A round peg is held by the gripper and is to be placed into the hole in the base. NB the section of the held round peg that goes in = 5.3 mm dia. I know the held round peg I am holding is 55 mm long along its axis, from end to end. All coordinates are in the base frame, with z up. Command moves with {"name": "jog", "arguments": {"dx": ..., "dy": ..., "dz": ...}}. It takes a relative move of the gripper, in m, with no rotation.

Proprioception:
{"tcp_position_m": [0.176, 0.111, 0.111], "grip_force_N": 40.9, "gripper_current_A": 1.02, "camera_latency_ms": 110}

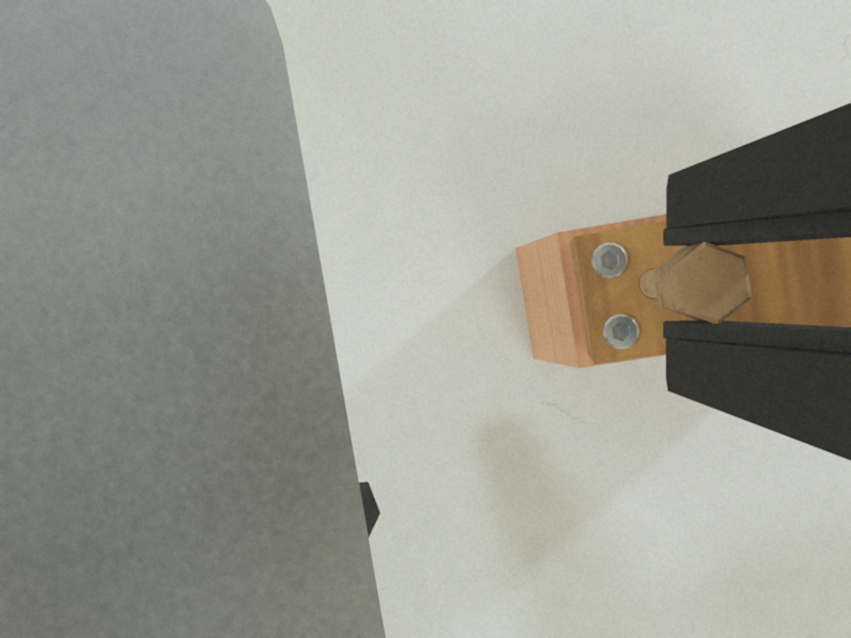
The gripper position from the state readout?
[0.176, 0.111, 0.111]
